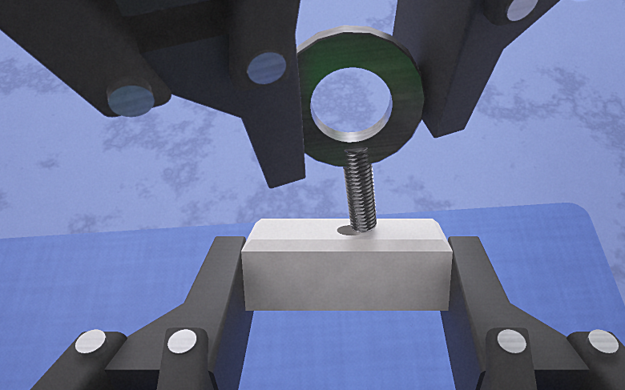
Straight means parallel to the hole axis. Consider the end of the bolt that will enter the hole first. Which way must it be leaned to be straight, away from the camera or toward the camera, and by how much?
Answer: Toward the camera, 20°
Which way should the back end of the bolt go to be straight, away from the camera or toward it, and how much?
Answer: Away from the camera, 20 degrees.
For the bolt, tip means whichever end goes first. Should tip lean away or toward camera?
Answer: toward
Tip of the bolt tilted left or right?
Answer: Right
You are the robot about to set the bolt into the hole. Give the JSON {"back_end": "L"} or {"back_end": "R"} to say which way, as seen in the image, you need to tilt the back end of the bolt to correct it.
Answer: {"back_end": "R"}
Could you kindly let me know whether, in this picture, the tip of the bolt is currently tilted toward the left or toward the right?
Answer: The tip is tilted toward the right.
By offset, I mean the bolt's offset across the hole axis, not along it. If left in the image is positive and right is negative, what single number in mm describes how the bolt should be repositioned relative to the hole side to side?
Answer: +3 mm
